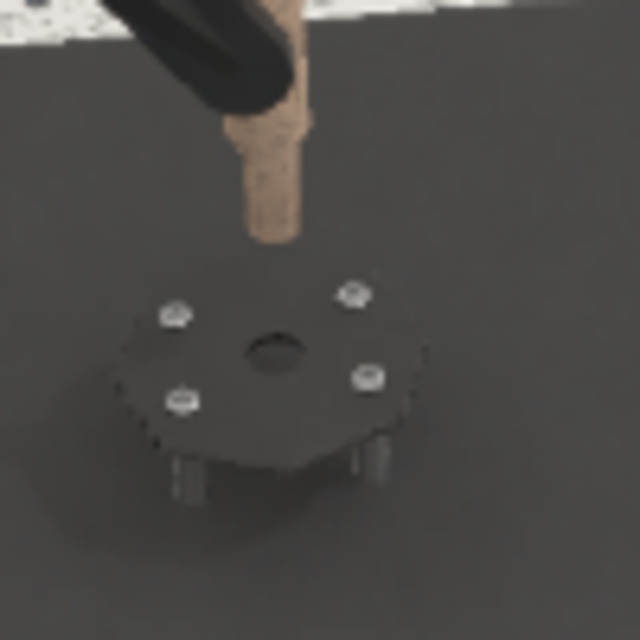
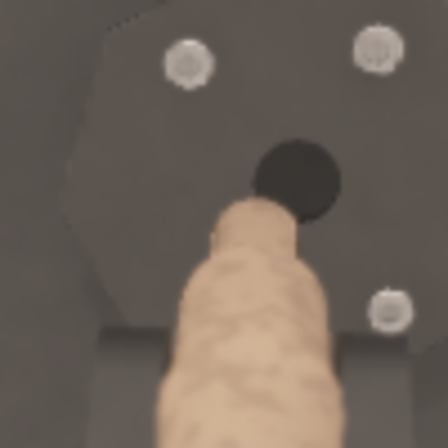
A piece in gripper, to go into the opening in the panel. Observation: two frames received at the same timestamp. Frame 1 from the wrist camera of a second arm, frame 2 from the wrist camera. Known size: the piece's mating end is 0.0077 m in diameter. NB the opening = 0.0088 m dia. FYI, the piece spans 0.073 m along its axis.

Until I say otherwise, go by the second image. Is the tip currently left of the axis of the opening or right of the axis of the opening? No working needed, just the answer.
Left
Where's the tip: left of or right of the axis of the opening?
Left
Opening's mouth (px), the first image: (275, 353)
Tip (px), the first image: (274, 227)
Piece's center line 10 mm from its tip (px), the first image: (270, 172)
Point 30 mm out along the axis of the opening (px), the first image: (262, 197)
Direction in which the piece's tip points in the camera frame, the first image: [0.03, 0.78, 0.62]
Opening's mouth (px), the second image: (297, 182)
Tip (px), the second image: (256, 238)
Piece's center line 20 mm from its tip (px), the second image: (253, 321)
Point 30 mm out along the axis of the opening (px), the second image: (301, 286)
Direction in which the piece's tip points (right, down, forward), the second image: [0.03, -0.42, 0.91]
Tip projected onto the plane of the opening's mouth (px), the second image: (258, 169)
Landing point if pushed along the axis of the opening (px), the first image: (283, 335)
